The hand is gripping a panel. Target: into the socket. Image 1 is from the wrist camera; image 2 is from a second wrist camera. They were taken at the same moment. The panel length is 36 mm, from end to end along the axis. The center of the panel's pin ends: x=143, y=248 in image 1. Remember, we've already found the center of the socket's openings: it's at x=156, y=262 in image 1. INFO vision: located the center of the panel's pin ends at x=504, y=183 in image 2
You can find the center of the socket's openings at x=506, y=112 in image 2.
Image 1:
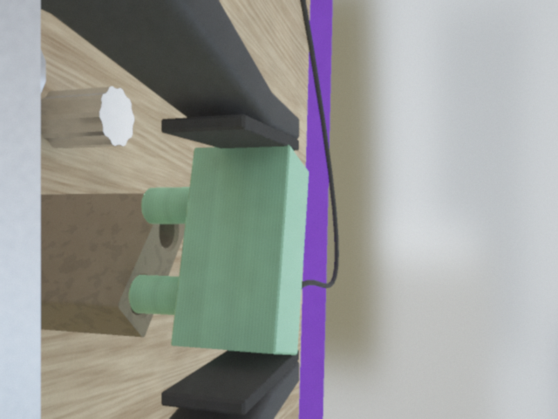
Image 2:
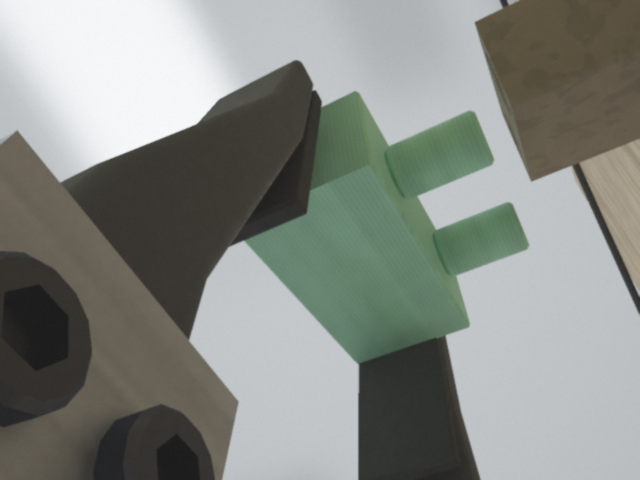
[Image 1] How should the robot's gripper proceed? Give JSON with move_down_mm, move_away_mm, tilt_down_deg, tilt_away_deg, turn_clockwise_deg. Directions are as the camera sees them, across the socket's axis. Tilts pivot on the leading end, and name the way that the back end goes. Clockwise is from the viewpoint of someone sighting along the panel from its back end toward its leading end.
{"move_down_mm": 3.1, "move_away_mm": 14.4, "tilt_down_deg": 0, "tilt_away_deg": 0, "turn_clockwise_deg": 26}

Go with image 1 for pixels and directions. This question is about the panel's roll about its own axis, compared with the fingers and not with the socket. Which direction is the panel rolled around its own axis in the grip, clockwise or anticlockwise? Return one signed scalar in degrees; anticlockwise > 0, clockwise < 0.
-15

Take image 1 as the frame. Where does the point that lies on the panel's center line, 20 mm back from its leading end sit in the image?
x=223, y=250

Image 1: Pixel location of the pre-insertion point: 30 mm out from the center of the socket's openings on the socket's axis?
x=266, y=265

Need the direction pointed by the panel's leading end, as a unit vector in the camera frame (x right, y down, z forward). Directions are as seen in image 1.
[-0.96, 0.00, 0.29]

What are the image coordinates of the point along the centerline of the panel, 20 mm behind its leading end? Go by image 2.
x=385, y=231

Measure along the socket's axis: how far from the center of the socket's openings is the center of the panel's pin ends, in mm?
4.7 mm

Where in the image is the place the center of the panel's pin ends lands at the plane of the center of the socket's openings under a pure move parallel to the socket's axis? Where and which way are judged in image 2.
x=534, y=171

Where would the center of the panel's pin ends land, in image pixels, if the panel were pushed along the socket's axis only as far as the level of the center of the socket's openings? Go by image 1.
x=126, y=248

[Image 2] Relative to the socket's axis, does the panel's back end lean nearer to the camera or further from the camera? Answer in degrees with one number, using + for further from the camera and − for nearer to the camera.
0

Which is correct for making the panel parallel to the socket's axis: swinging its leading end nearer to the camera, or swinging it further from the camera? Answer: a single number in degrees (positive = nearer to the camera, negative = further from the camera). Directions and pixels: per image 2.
0
